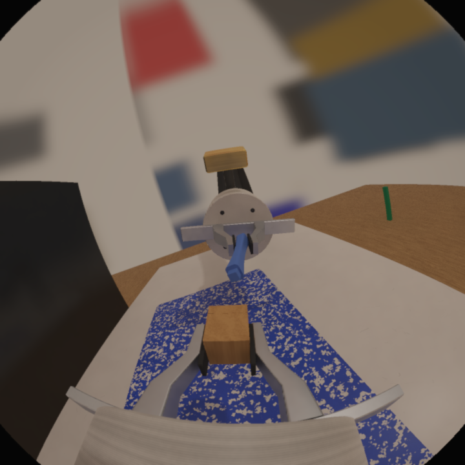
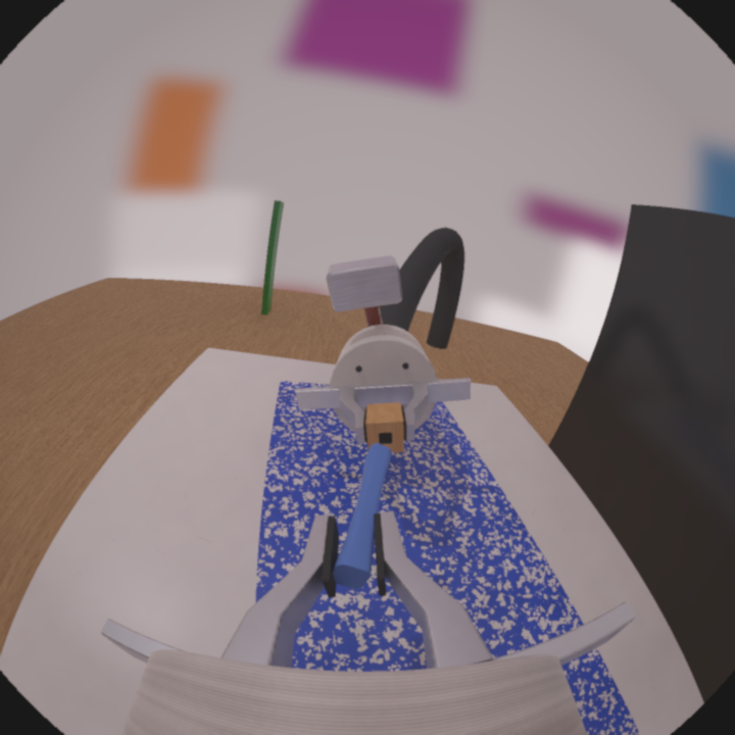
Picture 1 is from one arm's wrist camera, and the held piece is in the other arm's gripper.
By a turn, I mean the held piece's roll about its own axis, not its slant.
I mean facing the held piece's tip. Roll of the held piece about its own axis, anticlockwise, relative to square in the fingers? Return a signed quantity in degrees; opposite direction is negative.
23
